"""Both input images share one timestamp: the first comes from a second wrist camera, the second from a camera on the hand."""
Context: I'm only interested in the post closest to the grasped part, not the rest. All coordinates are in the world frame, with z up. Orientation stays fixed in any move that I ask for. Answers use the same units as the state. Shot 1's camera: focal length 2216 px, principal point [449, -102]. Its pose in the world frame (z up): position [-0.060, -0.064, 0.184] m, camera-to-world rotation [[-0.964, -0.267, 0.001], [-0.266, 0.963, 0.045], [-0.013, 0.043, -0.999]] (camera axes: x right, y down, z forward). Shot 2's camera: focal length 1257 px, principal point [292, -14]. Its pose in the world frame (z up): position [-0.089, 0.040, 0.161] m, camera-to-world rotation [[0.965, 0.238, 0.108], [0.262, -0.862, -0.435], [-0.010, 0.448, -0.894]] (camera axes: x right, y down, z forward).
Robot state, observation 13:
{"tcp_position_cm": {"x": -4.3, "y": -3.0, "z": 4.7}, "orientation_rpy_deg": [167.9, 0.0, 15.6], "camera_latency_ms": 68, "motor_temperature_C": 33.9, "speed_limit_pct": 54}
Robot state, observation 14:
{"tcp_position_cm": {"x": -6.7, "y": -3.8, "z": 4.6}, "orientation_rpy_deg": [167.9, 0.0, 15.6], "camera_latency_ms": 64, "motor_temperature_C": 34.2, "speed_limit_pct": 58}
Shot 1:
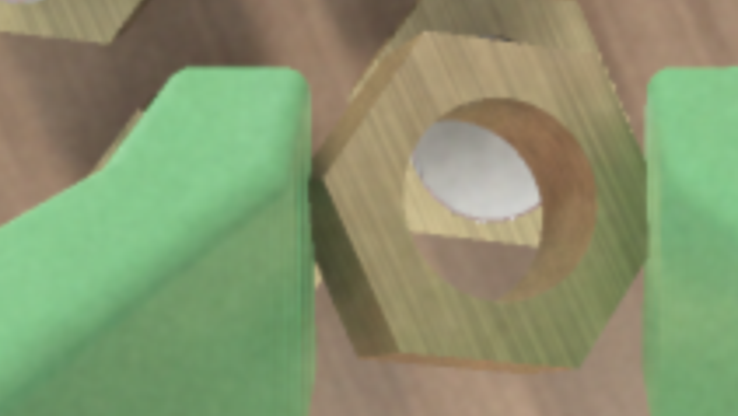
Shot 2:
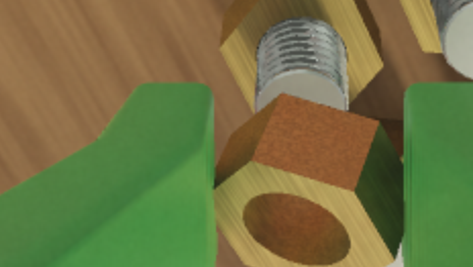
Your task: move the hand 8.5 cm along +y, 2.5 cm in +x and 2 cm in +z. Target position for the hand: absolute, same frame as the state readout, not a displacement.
{"x": -4.2, "y": 4.7, "z": 6.6}
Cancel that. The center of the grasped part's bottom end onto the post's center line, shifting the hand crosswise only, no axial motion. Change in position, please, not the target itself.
{"x": -0.2, "y": -0.3, "z": 0.0}
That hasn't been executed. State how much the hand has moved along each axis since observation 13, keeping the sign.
{"x": -2.4, "y": -0.8, "z": -0.1}
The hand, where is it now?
{"x": -6.7, "y": -3.8, "z": 4.6}
